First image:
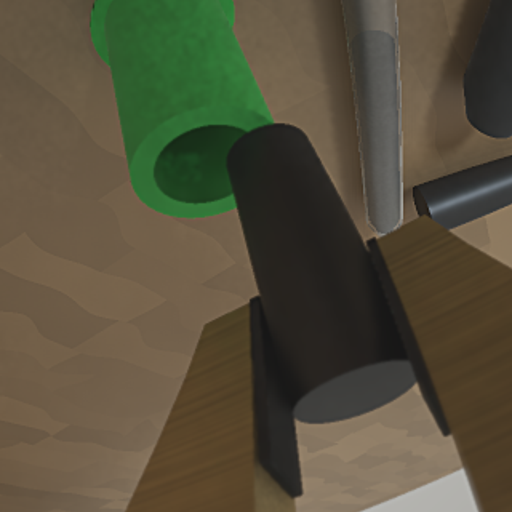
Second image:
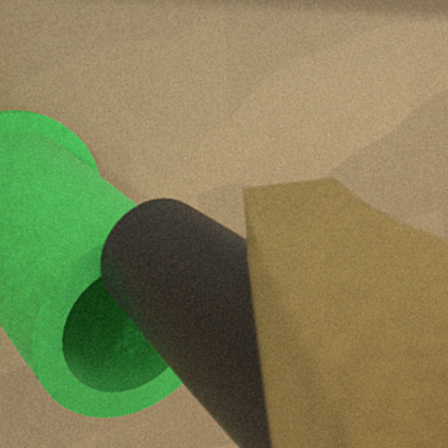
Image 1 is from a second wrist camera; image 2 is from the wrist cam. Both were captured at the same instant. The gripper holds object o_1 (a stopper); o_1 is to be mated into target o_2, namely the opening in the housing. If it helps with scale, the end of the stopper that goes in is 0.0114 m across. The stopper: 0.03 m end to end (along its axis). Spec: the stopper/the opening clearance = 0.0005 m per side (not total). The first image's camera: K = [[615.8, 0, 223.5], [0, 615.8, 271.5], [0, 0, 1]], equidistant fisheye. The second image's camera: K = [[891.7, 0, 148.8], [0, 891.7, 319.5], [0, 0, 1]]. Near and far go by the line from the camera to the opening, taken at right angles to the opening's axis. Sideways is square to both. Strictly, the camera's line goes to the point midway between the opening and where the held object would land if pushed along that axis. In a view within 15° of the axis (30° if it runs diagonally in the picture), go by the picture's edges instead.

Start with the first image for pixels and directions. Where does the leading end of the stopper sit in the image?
[268, 156]
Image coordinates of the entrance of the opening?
[208, 166]
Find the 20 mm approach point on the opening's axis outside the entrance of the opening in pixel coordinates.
[253, 316]
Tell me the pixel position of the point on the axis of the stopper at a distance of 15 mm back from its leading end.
[309, 260]
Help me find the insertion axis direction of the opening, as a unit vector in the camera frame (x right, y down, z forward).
[-0.23, -0.80, 0.55]
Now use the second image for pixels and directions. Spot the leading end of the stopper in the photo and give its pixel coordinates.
[155, 255]
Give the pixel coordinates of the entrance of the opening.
[129, 329]
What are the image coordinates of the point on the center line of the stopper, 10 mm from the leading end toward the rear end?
[214, 306]
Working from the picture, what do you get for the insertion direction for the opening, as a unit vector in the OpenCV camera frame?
[-0.44, -0.44, 0.78]
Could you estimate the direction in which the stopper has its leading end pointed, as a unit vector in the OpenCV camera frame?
[-0.44, -0.44, 0.78]
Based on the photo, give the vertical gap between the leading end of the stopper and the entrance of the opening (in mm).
0.2 mm
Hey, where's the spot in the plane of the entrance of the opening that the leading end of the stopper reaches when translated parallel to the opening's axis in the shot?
[154, 254]
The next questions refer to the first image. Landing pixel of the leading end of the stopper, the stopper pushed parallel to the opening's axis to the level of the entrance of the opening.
[268, 155]
